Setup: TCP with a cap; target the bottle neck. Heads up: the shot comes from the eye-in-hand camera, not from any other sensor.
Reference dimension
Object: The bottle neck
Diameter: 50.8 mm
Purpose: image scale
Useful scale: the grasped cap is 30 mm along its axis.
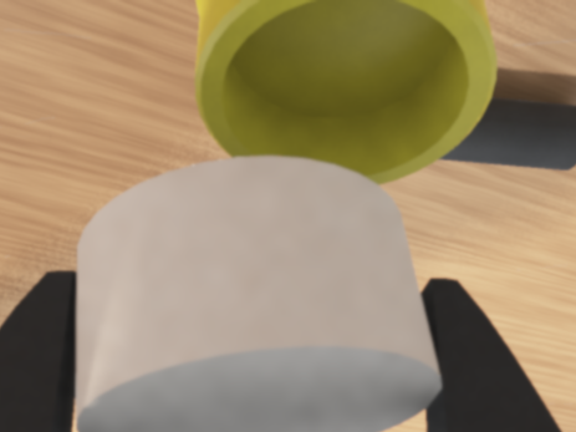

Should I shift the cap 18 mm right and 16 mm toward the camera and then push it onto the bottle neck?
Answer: Not yet. Swing the cap's back end 7° left and 3° toward the camera, pivoting on its leading end. Then make that move, and slide it straight on.
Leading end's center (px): (242, 256)
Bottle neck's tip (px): (343, 101)
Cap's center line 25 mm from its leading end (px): (258, 390)
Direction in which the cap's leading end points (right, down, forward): [-0.12, -0.89, 0.44]
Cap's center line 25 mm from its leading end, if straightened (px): (239, 388)
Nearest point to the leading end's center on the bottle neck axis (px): (349, 197)
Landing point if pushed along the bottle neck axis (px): (245, 166)
